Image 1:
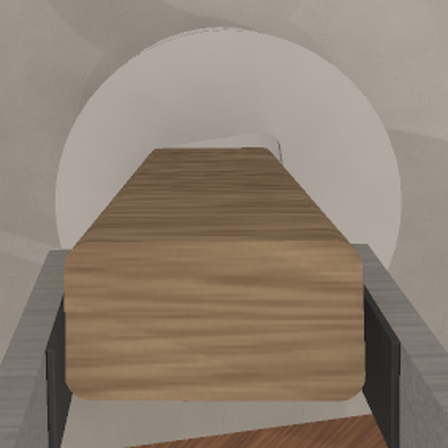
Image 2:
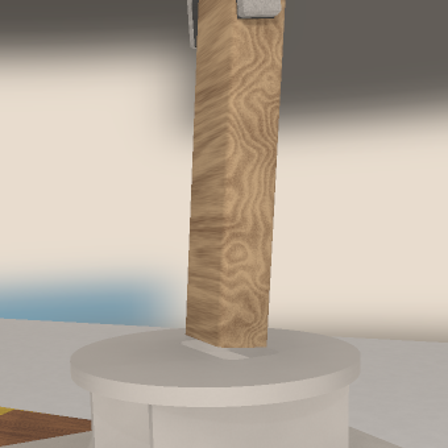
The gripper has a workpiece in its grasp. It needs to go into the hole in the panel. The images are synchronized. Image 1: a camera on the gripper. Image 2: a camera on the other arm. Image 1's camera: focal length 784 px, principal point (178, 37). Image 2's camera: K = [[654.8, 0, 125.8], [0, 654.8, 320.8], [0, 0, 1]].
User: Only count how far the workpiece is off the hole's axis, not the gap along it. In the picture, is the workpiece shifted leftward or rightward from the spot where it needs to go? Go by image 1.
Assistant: It's shifted leftward.
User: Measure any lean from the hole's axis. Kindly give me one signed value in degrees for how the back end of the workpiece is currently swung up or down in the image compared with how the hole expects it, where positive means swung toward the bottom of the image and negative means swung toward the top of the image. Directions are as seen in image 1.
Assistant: -5°
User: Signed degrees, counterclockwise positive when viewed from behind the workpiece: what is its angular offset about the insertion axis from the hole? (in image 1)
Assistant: -7
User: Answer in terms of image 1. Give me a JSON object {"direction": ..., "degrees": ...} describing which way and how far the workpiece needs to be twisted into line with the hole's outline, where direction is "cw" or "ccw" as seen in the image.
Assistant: {"direction": "ccw", "degrees": 7}
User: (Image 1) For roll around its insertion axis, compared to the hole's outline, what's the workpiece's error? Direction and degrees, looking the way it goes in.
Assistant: Clockwise 7°
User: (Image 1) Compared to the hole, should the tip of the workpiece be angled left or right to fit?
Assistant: Left.
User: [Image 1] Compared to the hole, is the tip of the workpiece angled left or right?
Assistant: Right.
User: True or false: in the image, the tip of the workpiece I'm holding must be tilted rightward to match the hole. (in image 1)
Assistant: False
